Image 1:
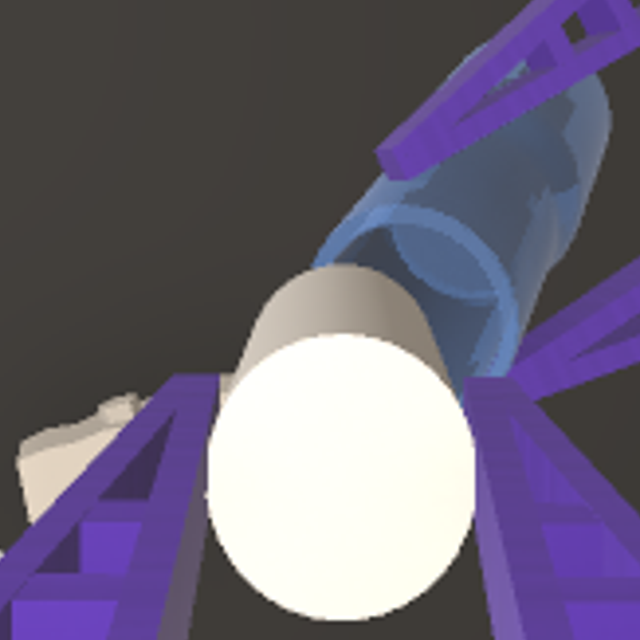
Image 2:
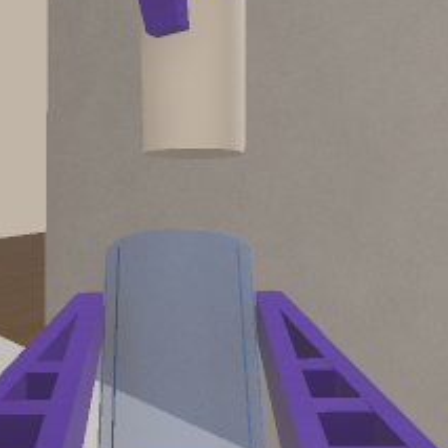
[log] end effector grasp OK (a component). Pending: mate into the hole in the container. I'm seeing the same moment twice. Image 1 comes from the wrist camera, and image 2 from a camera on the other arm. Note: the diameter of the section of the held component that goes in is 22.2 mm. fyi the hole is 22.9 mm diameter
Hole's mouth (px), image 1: [409, 314]
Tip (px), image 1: [342, 361]
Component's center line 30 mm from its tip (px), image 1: [341, 455]
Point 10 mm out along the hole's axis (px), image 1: [390, 347]
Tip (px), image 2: [193, 153]
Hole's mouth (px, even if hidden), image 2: [178, 251]
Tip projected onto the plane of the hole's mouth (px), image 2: [197, 254]
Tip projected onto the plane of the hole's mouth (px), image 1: [387, 292]

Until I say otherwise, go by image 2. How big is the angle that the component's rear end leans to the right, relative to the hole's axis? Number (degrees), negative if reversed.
1

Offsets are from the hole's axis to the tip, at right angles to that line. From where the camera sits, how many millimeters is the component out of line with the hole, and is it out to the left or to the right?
4 mm, to the right

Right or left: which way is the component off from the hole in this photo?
It's off to the right.

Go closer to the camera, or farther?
Closer.

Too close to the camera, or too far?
Too far.

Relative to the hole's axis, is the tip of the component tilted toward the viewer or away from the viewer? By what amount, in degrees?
Away, 18 deg

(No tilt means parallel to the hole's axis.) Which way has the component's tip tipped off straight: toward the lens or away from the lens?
Away from the lens, by 18°.
